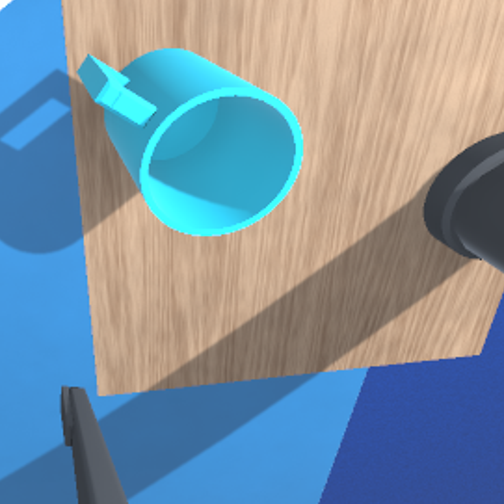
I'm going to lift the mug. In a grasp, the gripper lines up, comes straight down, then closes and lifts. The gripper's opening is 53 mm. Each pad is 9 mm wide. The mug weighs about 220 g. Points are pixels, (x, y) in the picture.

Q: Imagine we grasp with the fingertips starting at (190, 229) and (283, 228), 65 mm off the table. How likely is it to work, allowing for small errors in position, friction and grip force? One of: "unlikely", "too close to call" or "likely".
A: unlikely
